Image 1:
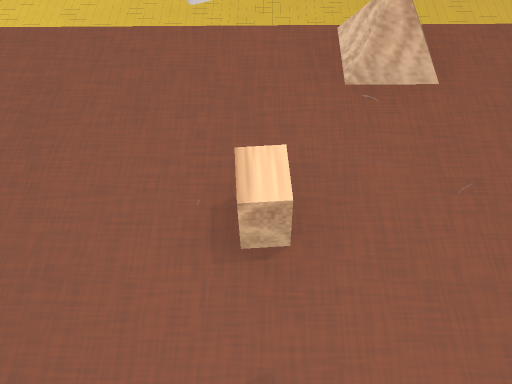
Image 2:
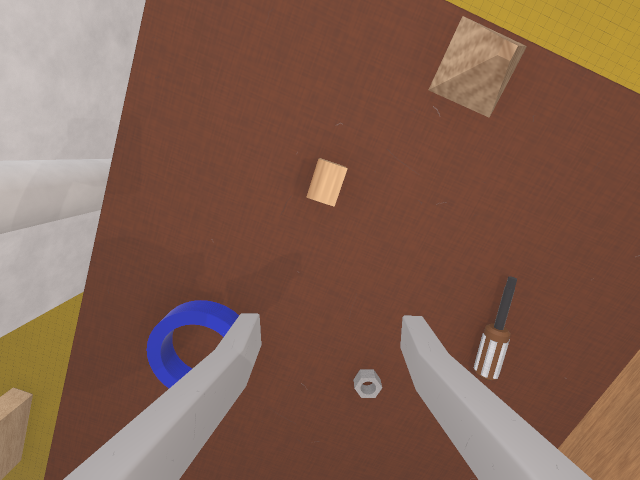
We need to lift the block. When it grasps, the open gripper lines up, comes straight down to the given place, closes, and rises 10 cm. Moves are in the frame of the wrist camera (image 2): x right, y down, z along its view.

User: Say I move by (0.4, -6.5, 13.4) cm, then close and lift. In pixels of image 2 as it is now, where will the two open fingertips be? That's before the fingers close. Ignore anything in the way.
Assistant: (294, 211) and (365, 211)

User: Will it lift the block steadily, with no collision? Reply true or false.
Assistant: false
